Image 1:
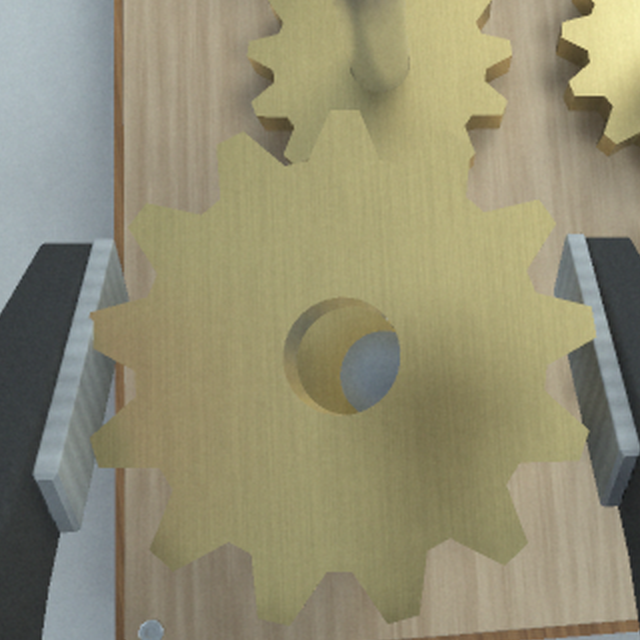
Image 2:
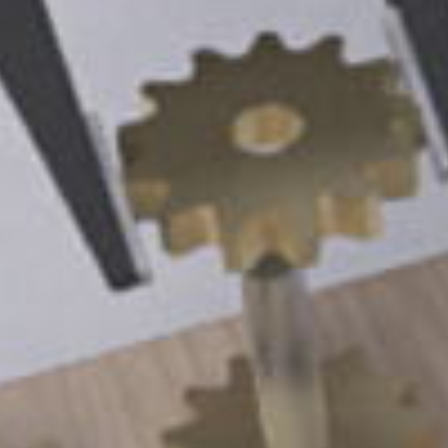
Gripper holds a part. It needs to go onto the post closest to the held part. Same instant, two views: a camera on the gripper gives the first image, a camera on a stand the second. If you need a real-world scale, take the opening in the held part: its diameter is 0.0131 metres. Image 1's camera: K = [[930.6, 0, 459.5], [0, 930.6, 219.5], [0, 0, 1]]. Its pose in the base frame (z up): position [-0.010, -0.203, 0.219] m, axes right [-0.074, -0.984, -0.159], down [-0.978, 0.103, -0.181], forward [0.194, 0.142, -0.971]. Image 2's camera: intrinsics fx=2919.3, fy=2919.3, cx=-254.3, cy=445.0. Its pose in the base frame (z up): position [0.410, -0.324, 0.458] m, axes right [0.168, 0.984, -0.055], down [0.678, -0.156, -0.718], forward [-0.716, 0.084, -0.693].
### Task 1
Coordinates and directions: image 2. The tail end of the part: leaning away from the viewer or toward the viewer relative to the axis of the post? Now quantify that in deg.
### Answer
0 degrees

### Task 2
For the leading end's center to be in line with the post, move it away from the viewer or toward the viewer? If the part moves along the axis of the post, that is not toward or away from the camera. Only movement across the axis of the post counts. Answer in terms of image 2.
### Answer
Away

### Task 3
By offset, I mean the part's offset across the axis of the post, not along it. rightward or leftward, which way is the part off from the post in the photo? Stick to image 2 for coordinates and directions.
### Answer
rightward

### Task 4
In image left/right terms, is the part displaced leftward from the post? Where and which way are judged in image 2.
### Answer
No

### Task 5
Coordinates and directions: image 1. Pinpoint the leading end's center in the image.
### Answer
[350, 360]

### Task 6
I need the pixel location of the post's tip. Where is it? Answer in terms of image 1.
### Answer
[384, 374]

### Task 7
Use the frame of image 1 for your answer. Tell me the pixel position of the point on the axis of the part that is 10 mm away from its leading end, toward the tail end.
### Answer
[342, 355]

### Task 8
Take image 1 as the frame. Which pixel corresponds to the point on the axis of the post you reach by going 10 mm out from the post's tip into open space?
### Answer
[379, 372]

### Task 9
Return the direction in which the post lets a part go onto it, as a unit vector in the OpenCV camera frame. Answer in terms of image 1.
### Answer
[-0.02, 0.20, 0.98]

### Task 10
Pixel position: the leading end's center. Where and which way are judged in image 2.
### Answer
[272, 169]

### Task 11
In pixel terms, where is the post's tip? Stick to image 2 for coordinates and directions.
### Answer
[269, 257]

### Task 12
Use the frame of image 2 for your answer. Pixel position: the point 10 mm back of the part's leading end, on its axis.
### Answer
[266, 129]

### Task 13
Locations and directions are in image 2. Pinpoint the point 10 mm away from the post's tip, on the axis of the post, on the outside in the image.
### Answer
[264, 219]

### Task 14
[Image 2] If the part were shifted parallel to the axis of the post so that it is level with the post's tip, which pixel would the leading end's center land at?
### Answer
[284, 257]

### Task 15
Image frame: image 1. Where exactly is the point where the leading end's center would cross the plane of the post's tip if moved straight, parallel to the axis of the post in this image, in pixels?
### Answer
[365, 367]
